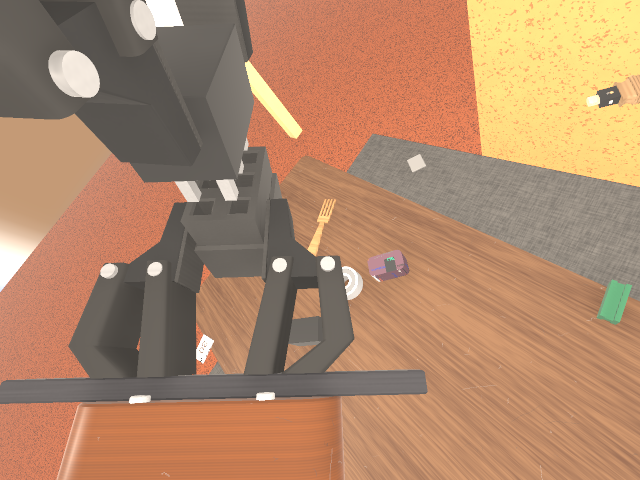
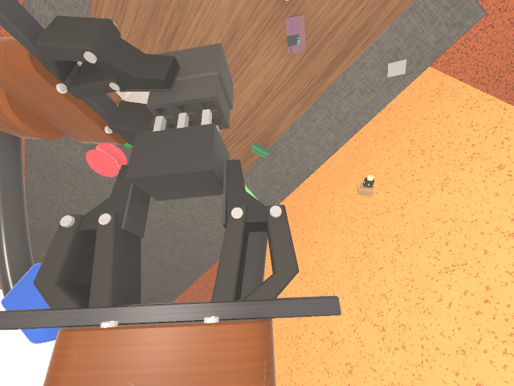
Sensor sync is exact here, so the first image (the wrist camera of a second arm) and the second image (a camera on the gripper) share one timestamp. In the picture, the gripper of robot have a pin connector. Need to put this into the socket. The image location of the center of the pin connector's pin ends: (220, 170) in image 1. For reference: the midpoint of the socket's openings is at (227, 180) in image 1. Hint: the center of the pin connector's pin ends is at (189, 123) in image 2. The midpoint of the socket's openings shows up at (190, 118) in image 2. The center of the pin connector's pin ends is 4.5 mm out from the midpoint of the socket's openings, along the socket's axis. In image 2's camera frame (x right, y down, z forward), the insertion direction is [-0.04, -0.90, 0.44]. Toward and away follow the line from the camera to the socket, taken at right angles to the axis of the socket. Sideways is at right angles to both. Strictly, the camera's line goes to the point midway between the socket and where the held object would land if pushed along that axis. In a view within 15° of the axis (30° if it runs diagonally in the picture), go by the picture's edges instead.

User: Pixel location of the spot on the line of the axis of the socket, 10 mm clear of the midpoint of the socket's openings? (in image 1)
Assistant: (217, 158)
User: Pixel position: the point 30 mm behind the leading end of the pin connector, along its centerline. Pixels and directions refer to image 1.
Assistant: (182, 83)
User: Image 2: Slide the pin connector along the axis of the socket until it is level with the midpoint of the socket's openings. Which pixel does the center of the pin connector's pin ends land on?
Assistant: (189, 116)
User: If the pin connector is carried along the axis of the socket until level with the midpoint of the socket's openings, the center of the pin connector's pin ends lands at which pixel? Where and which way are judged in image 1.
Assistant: (224, 180)
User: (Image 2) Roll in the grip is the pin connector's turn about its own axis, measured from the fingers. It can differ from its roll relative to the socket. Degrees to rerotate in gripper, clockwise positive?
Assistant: +7°
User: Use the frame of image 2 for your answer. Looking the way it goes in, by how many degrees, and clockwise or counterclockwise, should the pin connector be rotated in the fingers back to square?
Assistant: It should be rotated 7° clockwise back to square.
